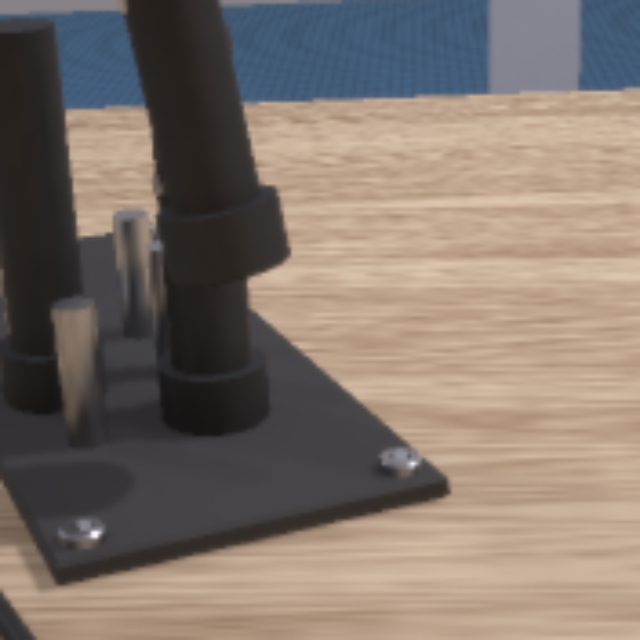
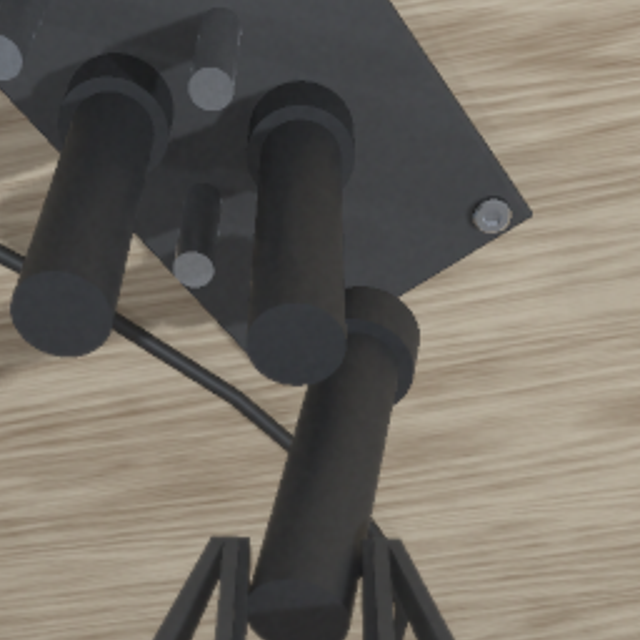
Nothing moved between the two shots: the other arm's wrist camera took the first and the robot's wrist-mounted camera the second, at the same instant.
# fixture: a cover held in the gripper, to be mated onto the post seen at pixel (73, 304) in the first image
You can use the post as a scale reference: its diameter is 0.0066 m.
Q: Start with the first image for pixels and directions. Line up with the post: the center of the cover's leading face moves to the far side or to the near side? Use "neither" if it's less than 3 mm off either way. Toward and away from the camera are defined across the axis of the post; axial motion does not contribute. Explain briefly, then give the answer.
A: The first image: leading end at (230, 266), post at (73, 304)
The second image: leading end at (364, 333), post at (193, 269)
Let g be the gap along the axis, d the offset away from the first image's camera, and s the offset to the right in the first image
s ≈ 23.8 mm
In the first image it looks 3.1 mm out along the axis: 0.95 g + 0.33 d - 0.02 s = 3.1
In the second image it looks 5.4 mm out along the axis: 0.53 g - 0.72 d - 0.45 s = 5.4
Solving: g = 9.2 mm, d = -15.6 mm
Answer: Far side
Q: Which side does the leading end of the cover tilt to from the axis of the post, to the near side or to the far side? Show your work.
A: If it were straight, the cover would be seen about 72° from end-on
It's seen about 76° from end-on
Its tail end leans 76 - 72 = 4° to the far side, so its leading end points to the near side
Answer: Near side
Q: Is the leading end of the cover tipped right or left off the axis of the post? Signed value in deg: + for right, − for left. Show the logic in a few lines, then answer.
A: Leading end at (230, 266)
30 mm back along its center line: (183, 60)
If it were straight, that would be at (216, 57)
The difference has a component of 31.8 px left
At about 7.29 px/mm, that's 31.8 / 7.29 = 4.4 mm
Its tail end leans asin(4.4 / 30) = 8° that way, so its leading end points right
Answer: 8
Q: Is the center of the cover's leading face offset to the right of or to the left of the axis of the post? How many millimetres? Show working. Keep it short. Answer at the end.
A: Leading end at (230, 266), post at (73, 304)
Gap along the axis ≈ 9.1 mm
Pushed straight on, it lands at (234, 325)
Its miss has a component of 158.9 px right
Scale that way ≈ 6.68 px/mm
Offset = 158.9 / 6.68 = 23.8 mm
Answer: 23.8 mm right
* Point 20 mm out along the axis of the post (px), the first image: (59, 177)
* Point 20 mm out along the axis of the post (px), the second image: (183, 340)
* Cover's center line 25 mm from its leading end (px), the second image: (342, 429)
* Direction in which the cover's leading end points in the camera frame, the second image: [0.17, -0.66, 0.73]
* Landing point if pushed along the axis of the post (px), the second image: (363, 302)
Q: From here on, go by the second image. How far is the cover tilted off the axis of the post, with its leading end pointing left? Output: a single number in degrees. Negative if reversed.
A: -9
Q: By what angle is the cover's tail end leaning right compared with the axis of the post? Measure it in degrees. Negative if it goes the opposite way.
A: -9
